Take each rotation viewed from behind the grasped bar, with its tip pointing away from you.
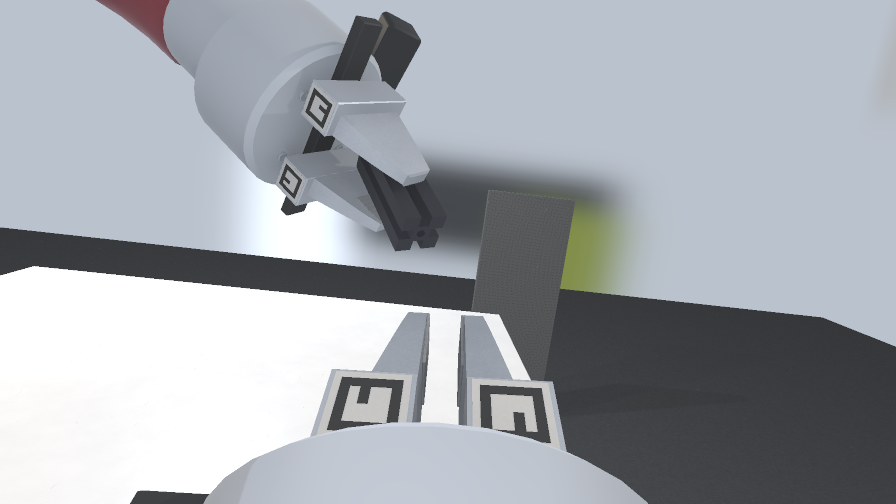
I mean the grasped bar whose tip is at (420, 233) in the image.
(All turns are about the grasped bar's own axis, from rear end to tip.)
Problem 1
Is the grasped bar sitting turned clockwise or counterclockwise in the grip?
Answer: clockwise
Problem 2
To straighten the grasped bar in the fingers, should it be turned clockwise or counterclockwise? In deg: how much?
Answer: counterclockwise, 13 deg
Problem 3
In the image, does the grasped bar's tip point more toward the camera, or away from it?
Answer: toward
